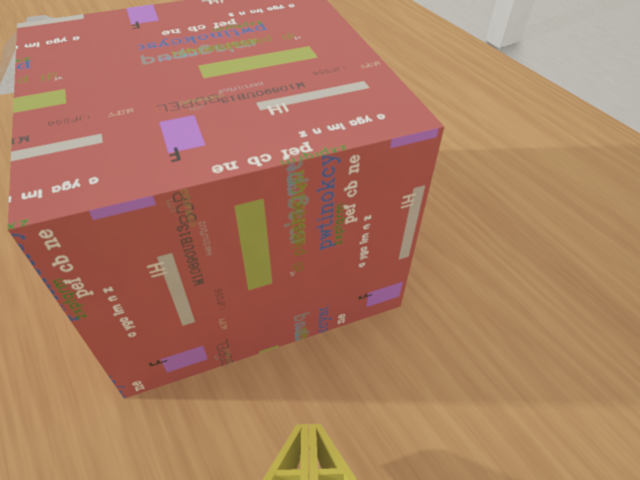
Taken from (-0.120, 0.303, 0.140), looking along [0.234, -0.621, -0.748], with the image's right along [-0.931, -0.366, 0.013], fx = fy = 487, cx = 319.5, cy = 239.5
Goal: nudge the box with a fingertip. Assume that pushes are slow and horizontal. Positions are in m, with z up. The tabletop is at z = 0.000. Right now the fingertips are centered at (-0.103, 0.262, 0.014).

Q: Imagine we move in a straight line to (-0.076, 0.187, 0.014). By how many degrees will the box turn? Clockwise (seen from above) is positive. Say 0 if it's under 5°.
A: -31

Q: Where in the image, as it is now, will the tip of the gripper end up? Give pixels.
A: (319, 214)

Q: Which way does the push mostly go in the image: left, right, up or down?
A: up

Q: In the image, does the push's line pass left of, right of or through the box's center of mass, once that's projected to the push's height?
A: Right of it

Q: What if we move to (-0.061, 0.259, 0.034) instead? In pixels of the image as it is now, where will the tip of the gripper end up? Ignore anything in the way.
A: (155, 335)
